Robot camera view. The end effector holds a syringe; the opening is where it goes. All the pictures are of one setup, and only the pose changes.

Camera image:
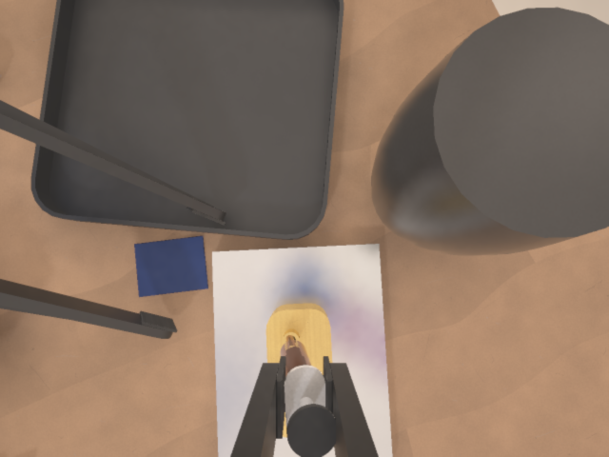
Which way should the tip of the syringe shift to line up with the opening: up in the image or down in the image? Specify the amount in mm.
3.4 mm down
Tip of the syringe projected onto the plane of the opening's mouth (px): [290, 333]

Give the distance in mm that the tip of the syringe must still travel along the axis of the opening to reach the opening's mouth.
Unclear from nearly end-on: about 9 to 29 mm. A look from the side would settle it.

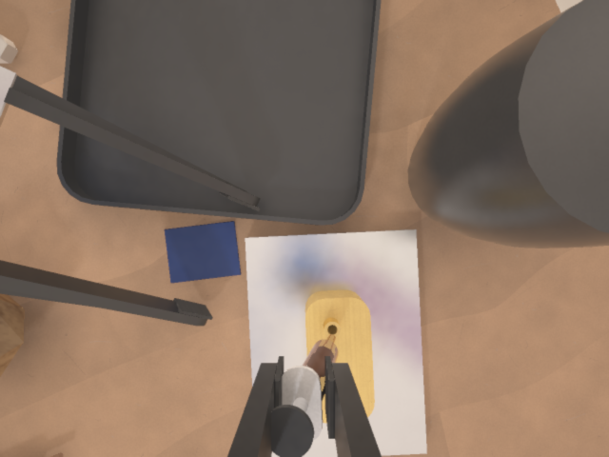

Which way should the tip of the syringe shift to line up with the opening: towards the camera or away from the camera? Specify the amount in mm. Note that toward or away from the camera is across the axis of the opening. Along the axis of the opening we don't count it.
0.5 mm towards
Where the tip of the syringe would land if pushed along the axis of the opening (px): [330, 331]
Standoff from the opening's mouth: 10.4 mm

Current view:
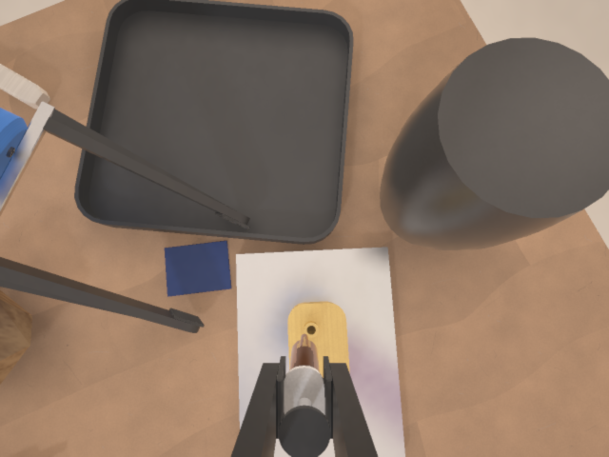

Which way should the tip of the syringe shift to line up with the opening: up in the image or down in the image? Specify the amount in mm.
0.0 mm
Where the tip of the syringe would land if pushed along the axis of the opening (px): [304, 330]

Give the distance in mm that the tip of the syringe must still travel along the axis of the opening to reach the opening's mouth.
Unclear from nearly end-on: about 27 to 49 mm. A look from the side would settle it.

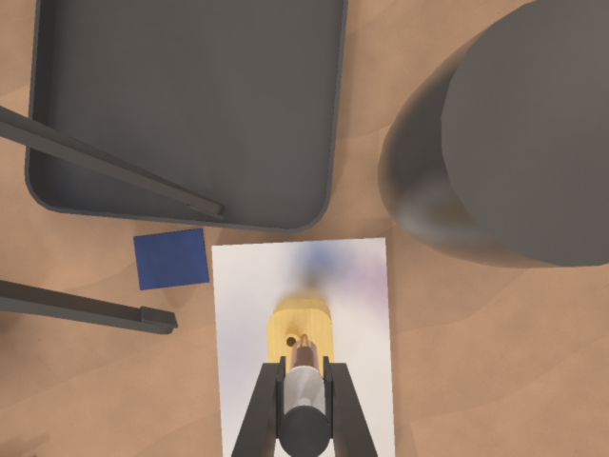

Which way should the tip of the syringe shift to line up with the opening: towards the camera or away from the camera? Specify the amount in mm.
5.3 mm away
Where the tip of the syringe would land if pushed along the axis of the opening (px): [305, 333]
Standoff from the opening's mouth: 6.5 mm

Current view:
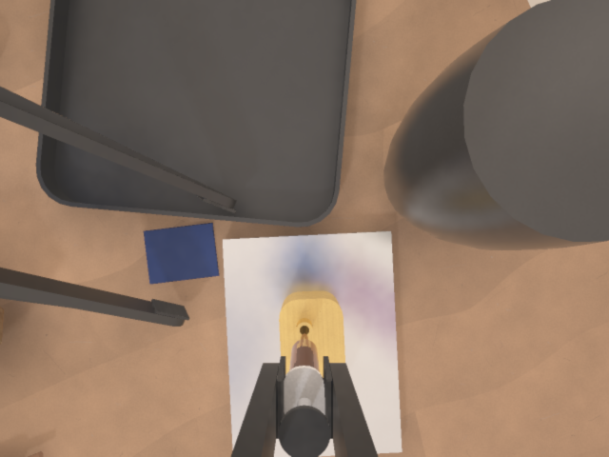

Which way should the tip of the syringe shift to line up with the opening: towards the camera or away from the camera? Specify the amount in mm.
0.0 mm
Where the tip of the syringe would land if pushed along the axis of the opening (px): [304, 330]
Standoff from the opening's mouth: 12.1 mm

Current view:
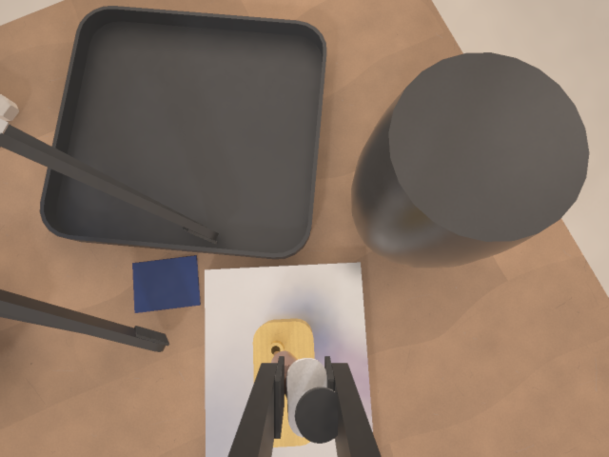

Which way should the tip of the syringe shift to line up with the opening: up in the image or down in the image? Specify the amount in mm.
1.7 mm down
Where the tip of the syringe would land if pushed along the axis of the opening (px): [280, 347]

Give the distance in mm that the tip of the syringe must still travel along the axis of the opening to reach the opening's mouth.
Unclear from nearly end-on: about 23 to 44 mm. A look from the side would settle it.

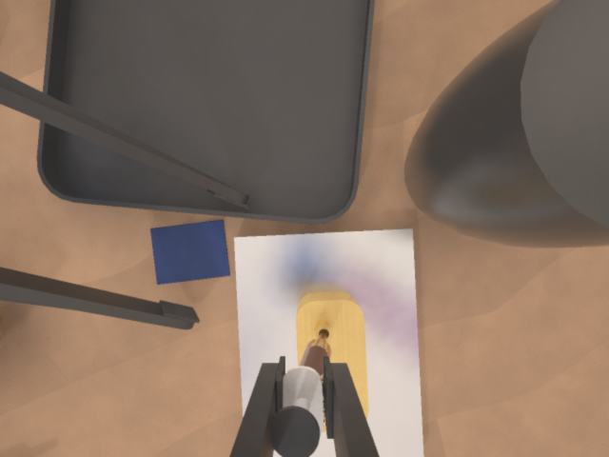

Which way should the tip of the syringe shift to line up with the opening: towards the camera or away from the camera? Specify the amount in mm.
1.0 mm towards
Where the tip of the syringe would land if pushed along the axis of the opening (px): [322, 336]
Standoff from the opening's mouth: 0.8 mm
